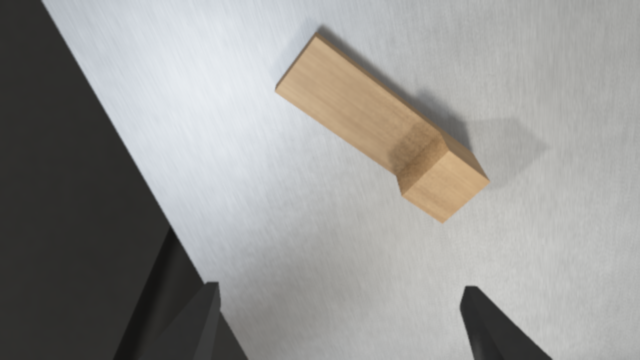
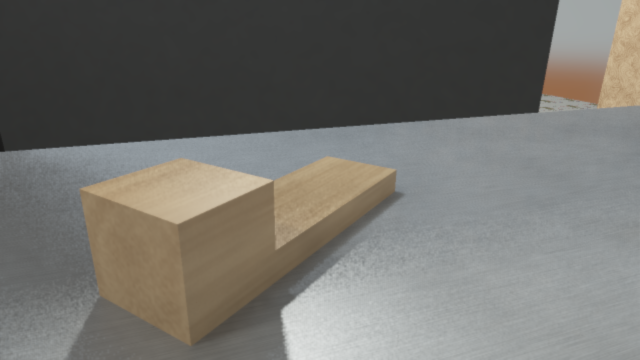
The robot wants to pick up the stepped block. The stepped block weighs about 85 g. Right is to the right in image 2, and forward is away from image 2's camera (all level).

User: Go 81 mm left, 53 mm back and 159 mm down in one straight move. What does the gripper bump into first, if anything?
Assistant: Nothing
